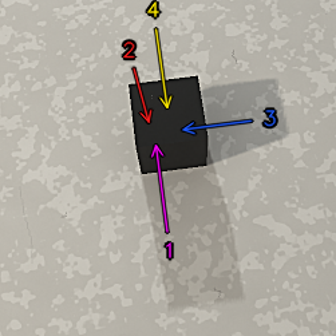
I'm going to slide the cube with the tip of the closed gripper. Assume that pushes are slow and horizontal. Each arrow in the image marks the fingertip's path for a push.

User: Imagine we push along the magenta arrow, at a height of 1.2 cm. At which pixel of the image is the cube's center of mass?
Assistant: [168, 126]

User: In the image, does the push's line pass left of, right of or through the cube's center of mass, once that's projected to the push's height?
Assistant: Left of it

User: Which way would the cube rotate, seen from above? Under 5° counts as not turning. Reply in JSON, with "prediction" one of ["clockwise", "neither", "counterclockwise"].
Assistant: {"prediction": "clockwise"}
